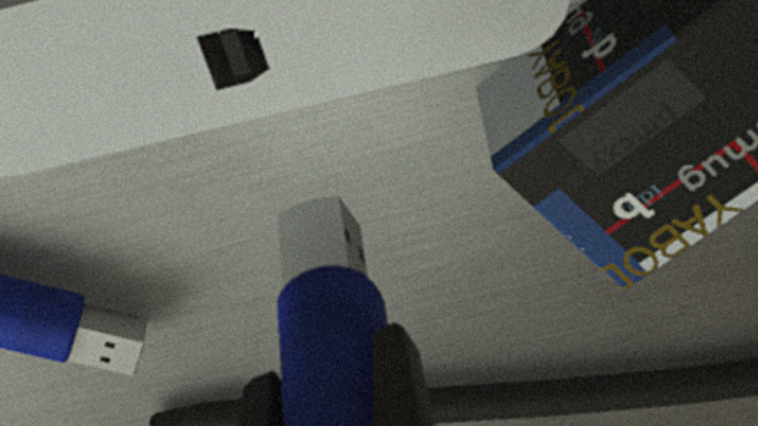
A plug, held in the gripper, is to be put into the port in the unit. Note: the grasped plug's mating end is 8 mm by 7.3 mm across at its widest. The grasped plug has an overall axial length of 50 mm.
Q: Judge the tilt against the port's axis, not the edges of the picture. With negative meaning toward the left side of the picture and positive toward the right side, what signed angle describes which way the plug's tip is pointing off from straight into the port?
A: -6°
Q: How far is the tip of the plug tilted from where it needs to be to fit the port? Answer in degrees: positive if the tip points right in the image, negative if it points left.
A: -6°
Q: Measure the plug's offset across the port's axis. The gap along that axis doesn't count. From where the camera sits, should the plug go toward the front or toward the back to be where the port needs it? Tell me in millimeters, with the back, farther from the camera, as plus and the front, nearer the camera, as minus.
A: -8.6 mm
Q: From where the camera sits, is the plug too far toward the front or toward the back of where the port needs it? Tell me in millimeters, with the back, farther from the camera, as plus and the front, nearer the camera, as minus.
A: +8.6 mm
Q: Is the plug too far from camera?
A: Yes
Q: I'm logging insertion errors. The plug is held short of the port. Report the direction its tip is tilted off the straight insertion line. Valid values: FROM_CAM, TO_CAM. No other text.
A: TO_CAM
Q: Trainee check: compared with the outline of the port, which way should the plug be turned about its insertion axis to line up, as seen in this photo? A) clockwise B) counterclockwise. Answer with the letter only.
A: A
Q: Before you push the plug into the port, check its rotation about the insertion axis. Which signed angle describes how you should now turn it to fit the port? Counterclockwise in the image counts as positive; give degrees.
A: -12°
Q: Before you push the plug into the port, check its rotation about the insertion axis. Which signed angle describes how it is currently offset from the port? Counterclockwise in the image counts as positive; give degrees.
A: +12°
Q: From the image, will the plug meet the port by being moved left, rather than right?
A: Yes
